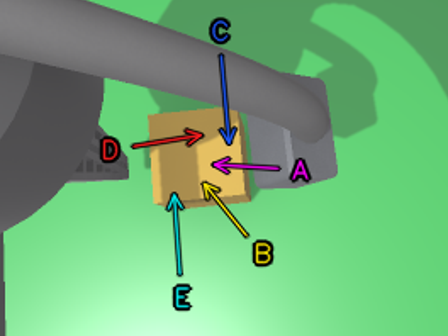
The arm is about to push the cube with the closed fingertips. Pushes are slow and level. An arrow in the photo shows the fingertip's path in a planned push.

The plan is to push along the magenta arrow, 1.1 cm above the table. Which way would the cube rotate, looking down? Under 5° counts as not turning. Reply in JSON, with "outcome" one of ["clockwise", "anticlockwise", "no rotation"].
{"outcome": "no rotation"}
